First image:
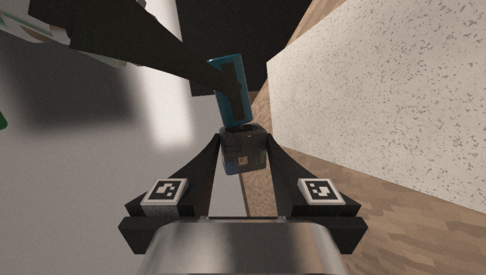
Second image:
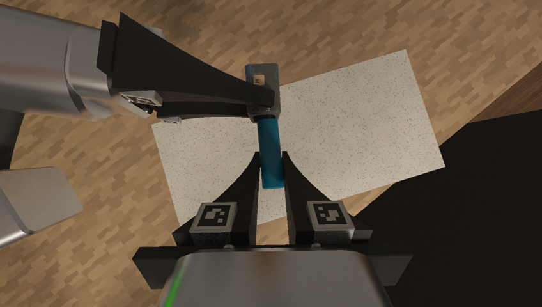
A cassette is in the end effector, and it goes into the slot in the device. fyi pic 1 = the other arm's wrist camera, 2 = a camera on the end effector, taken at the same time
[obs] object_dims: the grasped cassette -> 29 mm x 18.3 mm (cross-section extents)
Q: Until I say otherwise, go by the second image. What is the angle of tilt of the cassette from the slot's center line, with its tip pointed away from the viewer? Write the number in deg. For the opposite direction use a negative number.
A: 9
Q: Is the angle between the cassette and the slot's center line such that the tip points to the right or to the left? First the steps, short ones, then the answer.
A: Tip at (267, 123)
50 mm back along its center line: (272, 179)
If it were straight, that would be at (270, 178)
The difference has a component of 2.3 px to the right
At about 1.14 px/mm, that's 2.3 / 1.14 = 2.0 mm
Its back end leans asin(2.0 / 50) = 2° that way, so its tip points to the left
Answer: left
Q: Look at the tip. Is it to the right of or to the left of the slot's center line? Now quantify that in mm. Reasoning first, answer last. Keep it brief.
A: Tip at (267, 123), slot at (264, 118)
Gap along the axis ≈ 4.9 mm
Pushed straight in, it lands at (267, 118)
Its miss has a component of 2.8 px to the right
Scale that way ≈ 1.1 px/mm
Offset = 2.8 / 1.1 = 2.5 mm
Answer: 2.5 mm right
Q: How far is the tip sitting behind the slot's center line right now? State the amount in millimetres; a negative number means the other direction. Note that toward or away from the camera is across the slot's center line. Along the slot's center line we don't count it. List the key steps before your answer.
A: The second image: tip at (267, 123), slot at (264, 118)
The first image: tip at (238, 122), slot at (240, 128)
Let g be the gap along the axis, d the offset away from the second image's camera, and s the offset to the right in the second image
s ≈ 2.6 mm
In the second image it looks 4.5 mm out along the axis: 0.98 g + 0.21 d = 4.5
In the first image it looks -2.1 mm across the axis (right is positive): 0.97 d - 0.25 s = -2.1
Solving: g = 4.9 mm, d = -1.5 mm
Answer: -1.5
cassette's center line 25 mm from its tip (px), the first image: (232, 97)
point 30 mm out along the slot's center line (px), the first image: (239, 96)
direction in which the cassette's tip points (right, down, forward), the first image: [0.21, 0.90, 0.38]
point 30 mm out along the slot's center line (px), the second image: (266, 151)
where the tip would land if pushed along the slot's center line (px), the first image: (238, 127)
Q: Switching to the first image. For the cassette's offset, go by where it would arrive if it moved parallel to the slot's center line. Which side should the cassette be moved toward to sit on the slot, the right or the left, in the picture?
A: right
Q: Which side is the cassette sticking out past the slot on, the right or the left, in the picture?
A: left
